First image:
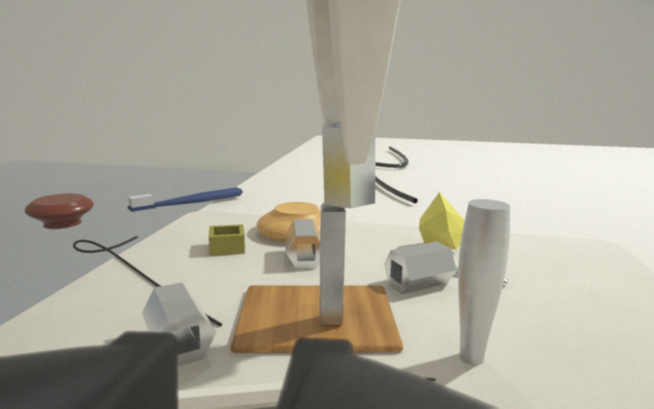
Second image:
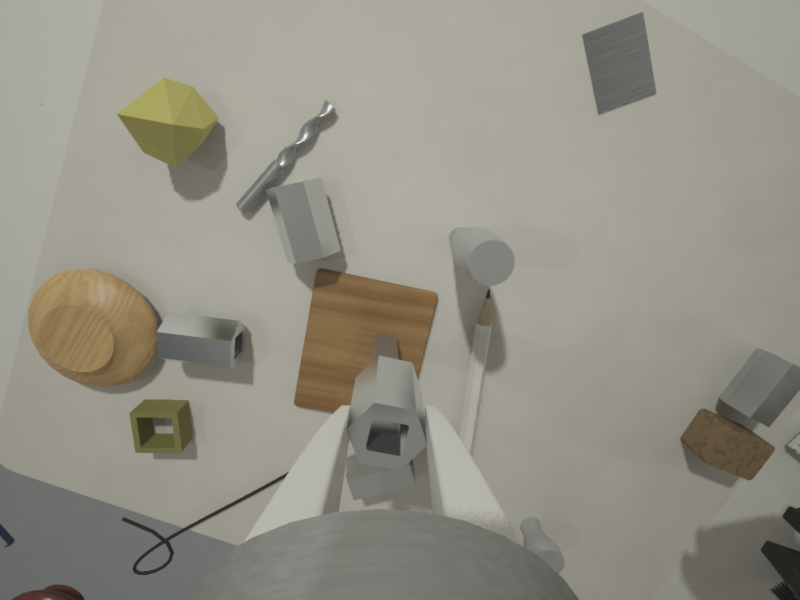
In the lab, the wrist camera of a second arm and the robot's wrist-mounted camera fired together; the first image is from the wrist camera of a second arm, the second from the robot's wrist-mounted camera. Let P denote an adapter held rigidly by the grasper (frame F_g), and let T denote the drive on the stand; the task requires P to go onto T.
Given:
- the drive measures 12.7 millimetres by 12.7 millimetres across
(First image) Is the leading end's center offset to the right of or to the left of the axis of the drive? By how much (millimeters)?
Right, 8.0 mm
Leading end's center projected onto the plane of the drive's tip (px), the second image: [388, 381]
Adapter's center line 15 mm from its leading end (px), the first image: [348, 171]
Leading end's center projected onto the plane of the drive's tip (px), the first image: [348, 205]
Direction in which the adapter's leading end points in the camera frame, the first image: [0.03, 0.96, 0.27]
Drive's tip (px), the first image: [333, 205]

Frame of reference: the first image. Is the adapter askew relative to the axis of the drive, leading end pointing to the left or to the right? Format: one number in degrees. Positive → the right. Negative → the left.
2

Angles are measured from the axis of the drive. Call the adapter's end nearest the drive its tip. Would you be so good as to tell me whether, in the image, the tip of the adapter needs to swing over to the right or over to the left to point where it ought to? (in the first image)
It needs to swing 2° over to the left.
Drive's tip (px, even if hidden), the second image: [383, 397]
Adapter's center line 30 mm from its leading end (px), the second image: [387, 424]

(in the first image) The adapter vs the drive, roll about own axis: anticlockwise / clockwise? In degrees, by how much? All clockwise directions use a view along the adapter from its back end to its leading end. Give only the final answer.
Clockwise, 1°
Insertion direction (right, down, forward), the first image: [-0.02, 0.96, 0.27]
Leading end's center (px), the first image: [348, 200]
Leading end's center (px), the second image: [388, 384]
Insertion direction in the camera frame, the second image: [-0.04, -0.28, 0.96]
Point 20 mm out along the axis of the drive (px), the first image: [333, 167]

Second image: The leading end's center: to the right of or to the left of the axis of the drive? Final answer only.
Right
